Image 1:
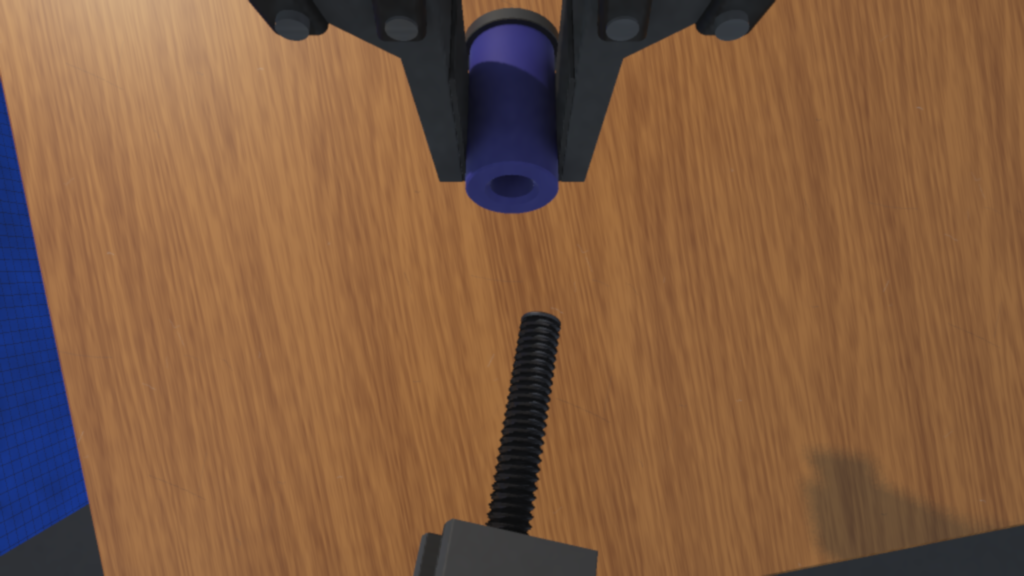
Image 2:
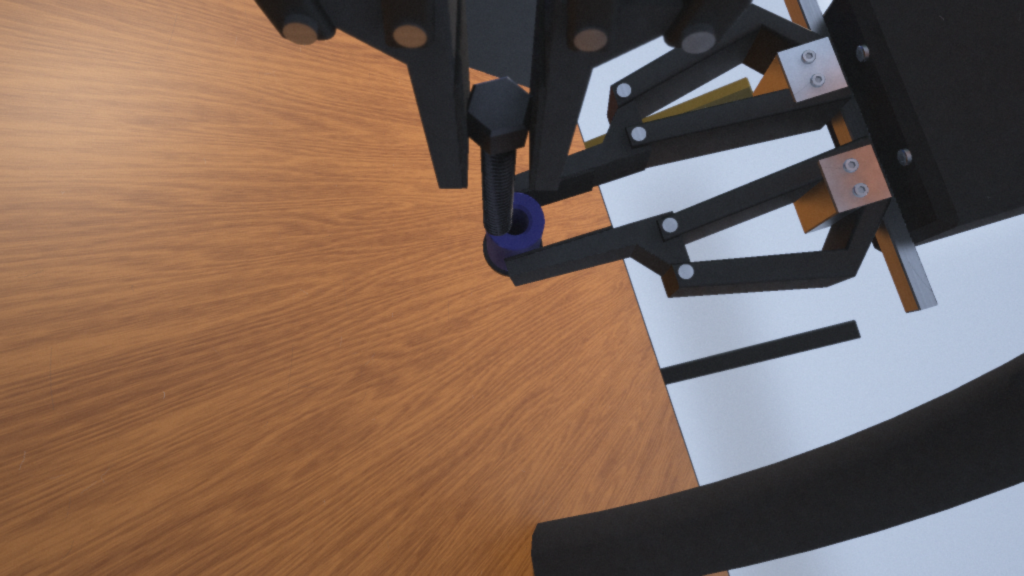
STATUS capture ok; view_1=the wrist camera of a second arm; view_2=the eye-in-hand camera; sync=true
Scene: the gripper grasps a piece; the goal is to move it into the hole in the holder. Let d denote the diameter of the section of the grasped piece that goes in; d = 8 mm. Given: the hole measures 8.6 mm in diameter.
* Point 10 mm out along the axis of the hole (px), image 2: (515, 211)
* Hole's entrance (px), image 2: (515, 220)

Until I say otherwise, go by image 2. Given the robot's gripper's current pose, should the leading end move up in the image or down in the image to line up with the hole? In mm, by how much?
Up, 7.4 mm

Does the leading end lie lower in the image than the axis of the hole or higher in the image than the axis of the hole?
Lower
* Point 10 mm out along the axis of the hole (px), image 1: (512, 234)
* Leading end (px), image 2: (497, 223)
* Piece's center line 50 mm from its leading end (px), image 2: (498, 119)

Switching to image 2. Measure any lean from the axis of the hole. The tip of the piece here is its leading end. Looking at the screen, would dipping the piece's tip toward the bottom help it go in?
No

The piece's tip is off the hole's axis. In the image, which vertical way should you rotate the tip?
Up
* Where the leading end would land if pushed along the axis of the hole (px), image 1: (539, 209)
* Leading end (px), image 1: (541, 319)
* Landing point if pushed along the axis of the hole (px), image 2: (497, 244)

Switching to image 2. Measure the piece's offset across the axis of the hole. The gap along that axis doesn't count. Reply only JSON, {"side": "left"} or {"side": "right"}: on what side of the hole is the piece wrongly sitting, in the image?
{"side": "left"}

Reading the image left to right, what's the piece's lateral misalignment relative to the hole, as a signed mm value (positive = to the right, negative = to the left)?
-5.3 mm
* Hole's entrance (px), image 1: (512, 190)
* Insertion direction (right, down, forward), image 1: [0.00, -0.91, 0.42]
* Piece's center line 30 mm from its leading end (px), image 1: (516, 476)
